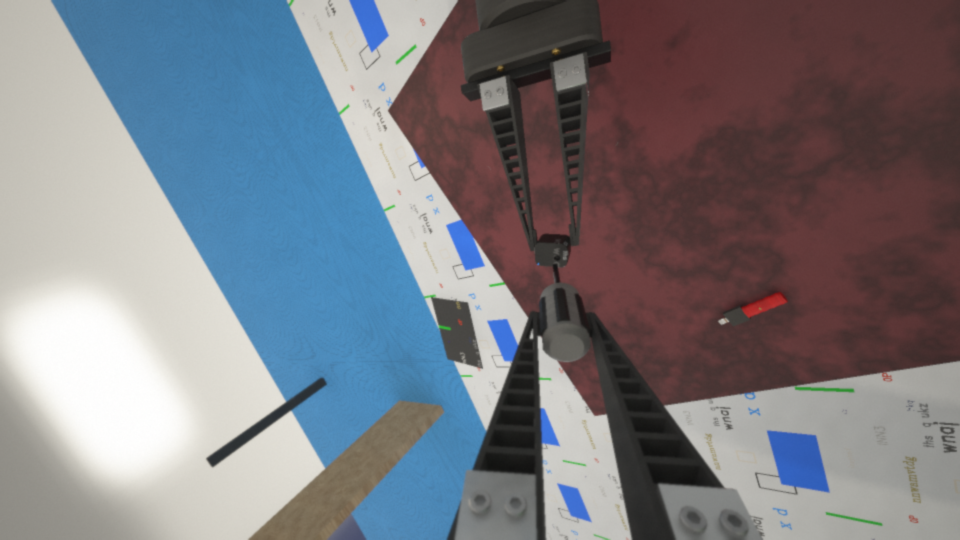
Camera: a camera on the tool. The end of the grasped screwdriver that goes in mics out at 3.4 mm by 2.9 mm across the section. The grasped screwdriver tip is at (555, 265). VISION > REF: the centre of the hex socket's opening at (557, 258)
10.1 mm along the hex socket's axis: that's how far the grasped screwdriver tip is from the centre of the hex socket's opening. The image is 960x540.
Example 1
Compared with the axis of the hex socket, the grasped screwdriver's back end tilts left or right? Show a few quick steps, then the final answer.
Leading end at (555, 265)
50 mm back along its center line: (561, 311)
If it were straight, that would be at (538, 309)
The difference has a component of 22.3 px right
At about 2.13 px/mm, that's 22.3 / 2.13 = 10.5 mm
Its back end leans asin(10.5 / 50) = 12° that way, so its leading end points left
=> Right

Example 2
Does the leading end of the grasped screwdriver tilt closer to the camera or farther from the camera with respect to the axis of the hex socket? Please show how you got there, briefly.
Leading end at (555, 265)
50 mm back along its center line: (561, 311)
If it were straight, that would be at (538, 309)
The difference has a component of 5.1 px closer to the camera
At about 1.74 px/mm, that's 5.1 / 1.74 = 2.9 mm
Its back end leans asin(2.9 / 50) = 3° that way, so its leading end points farther from the camera
=> Farther

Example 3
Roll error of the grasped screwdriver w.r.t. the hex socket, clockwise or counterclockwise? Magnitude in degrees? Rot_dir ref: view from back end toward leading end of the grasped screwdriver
Hard to tell from this view: somewhere between 20 degrees clockwise and 28 degrees counterclockwise. A closer look or another angle would help.
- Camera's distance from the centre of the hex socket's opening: 23.3 cm
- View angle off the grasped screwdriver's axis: 26 degrees
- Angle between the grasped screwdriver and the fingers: 0 degrees
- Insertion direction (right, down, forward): [0.32, -0.42, 0.85]
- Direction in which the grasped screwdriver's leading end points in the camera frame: [0.11, -0.44, 0.89]
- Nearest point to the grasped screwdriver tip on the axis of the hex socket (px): (554, 265)
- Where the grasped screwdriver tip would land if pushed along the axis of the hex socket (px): (557, 258)
